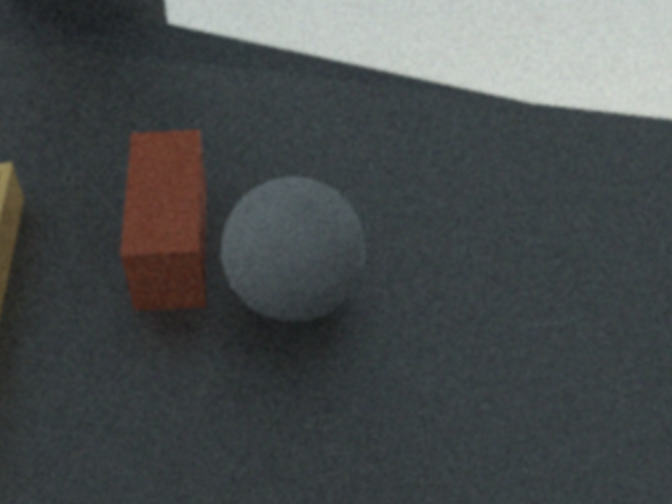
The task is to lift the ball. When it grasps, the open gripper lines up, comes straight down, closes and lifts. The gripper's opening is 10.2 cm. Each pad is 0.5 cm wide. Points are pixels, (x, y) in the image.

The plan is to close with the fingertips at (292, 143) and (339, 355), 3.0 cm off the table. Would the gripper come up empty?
No
